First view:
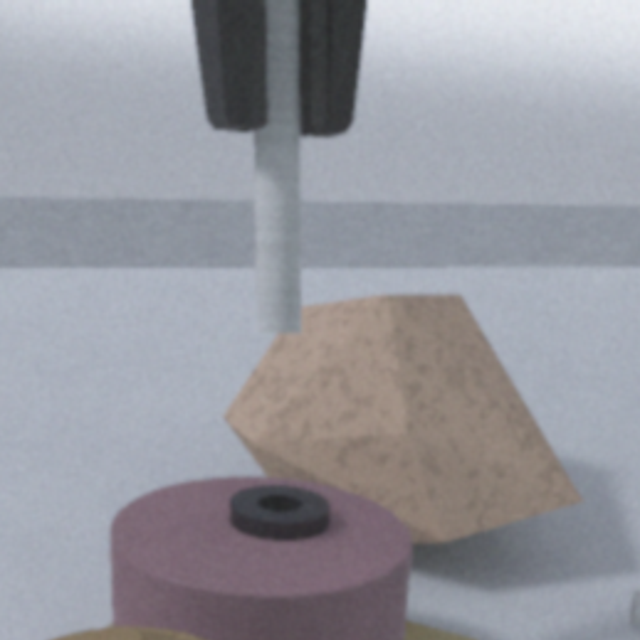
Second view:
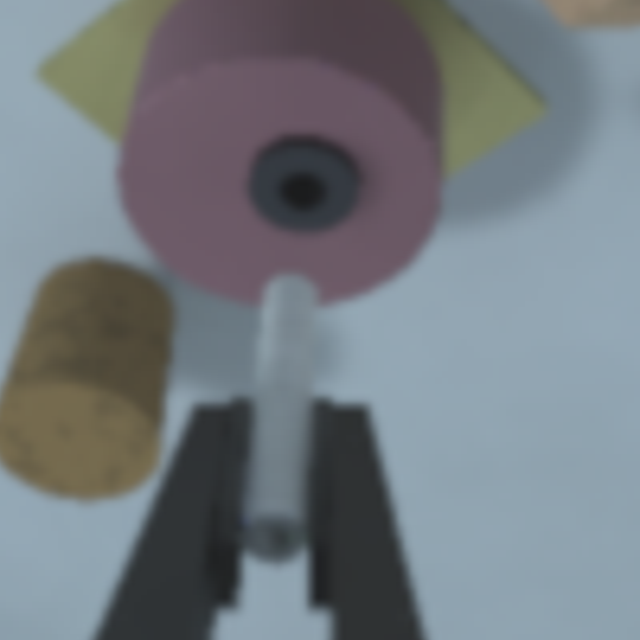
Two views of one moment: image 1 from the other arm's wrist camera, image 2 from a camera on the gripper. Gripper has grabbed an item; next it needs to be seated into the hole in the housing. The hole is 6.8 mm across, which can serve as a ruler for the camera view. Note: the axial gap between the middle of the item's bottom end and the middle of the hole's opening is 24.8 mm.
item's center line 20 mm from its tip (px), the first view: (277, 185)
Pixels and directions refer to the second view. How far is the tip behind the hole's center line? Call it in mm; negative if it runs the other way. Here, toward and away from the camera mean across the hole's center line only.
-3.7
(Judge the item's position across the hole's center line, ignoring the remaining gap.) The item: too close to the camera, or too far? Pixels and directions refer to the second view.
Too close
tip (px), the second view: (291, 297)
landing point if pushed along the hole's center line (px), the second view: (304, 170)
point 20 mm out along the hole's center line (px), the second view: (292, 293)
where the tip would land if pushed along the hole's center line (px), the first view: (273, 494)
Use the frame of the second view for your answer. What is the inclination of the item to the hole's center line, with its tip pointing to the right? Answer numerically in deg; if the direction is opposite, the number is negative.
-1
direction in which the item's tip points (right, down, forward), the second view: [0.00, -0.44, 0.90]
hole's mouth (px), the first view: (280, 503)
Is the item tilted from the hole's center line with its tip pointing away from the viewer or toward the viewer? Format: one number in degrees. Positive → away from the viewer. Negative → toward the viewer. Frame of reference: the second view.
15
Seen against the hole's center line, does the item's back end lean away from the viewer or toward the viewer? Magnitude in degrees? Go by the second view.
15 degrees toward
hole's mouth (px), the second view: (303, 191)
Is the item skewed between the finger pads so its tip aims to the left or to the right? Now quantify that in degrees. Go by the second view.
0 degrees
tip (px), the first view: (279, 332)
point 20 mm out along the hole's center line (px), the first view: (284, 373)
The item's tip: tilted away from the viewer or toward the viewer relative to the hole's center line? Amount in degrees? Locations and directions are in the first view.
15 degrees toward
